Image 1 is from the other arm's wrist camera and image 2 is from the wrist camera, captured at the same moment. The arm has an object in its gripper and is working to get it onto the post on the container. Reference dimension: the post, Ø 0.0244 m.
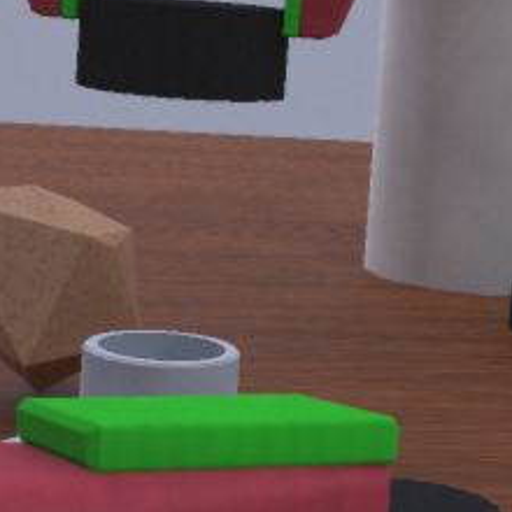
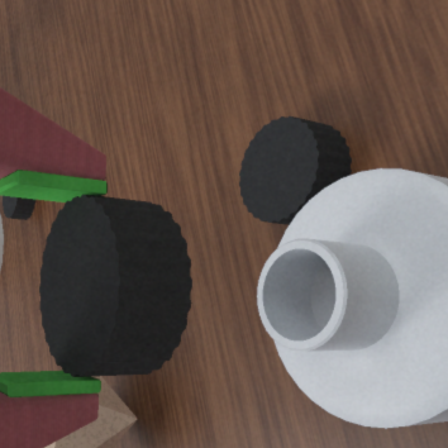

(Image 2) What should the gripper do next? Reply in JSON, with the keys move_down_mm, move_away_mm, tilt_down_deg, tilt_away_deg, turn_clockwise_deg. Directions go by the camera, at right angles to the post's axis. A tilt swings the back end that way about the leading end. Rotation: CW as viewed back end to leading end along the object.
{"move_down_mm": 0.0, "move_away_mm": -0.5, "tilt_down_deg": 0, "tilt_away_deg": 0, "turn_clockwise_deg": 0}
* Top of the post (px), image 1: x=162, y=346
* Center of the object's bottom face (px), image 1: x=180, y=90
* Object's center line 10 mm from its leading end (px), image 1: x=184, y=25
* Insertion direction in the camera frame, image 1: [-0.08, 0.99, 0.13]
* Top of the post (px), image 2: x=296, y=294
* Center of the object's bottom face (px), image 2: x=139, y=288
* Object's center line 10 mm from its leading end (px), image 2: x=91, y=286
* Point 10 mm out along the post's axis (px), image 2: x=261, y=293
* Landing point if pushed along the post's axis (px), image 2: x=294, y=294
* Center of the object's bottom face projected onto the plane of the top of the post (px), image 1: x=162, y=345
